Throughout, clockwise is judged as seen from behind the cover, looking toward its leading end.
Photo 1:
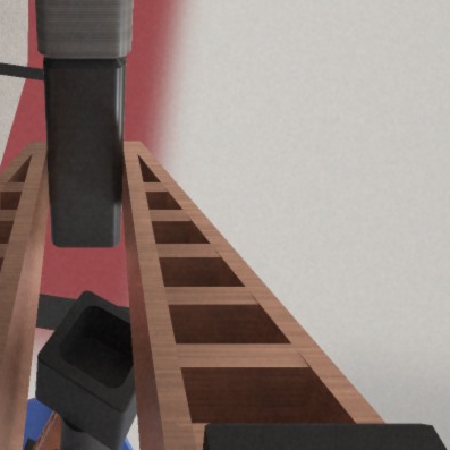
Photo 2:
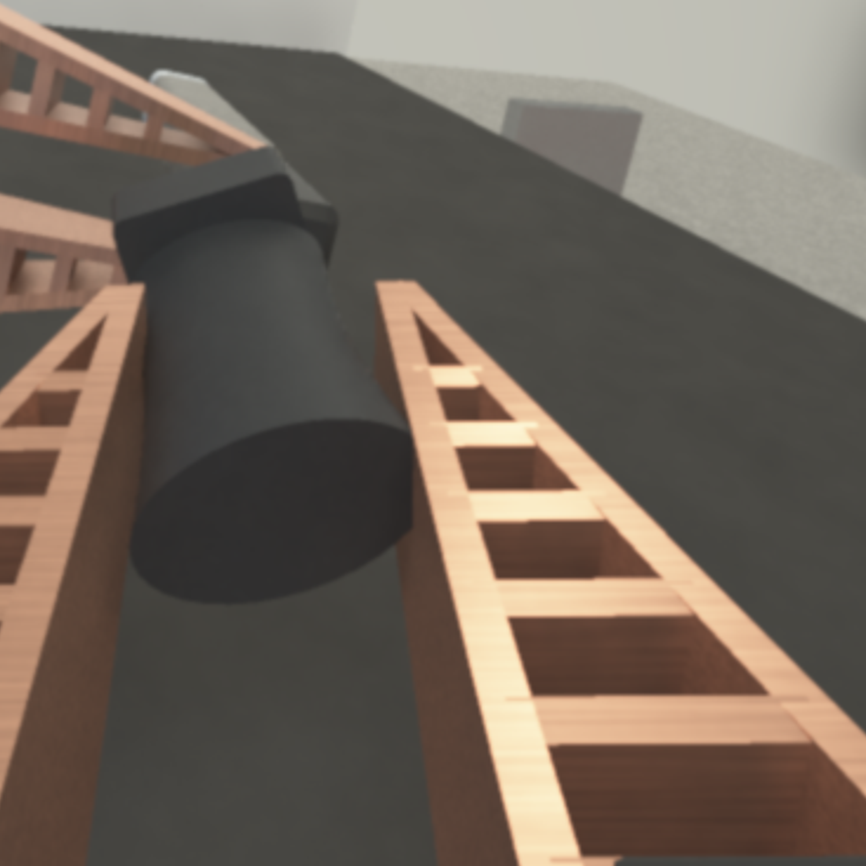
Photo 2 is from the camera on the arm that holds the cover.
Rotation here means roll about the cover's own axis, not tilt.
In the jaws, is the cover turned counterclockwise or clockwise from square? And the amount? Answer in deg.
Counterclockwise, 14 deg
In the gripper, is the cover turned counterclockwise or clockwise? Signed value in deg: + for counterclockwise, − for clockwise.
14
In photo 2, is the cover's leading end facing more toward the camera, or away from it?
Away
